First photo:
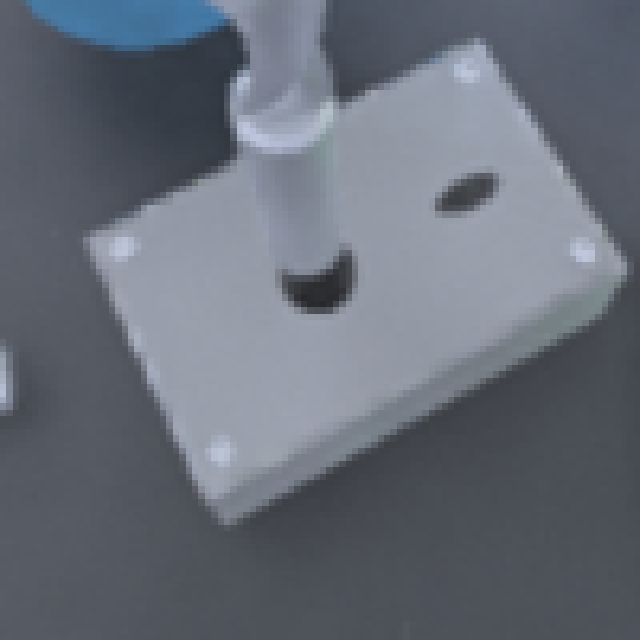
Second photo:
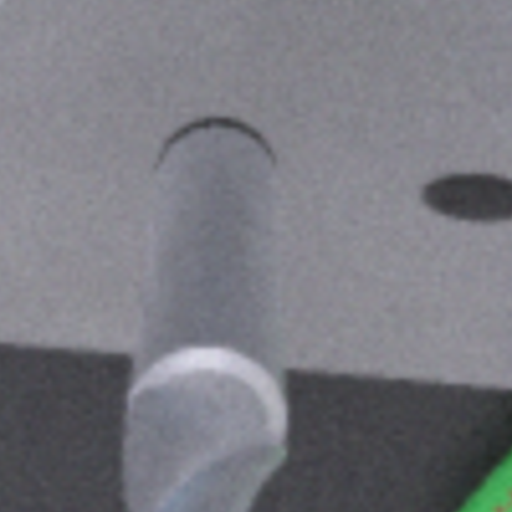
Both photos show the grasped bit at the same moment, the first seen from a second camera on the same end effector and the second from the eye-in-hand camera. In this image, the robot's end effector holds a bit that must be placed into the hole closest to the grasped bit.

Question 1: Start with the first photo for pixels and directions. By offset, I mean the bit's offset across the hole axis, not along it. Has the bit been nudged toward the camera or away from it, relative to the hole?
Away from it
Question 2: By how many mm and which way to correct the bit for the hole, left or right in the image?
1.3 mm right
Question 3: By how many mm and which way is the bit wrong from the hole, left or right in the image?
1.3 mm left
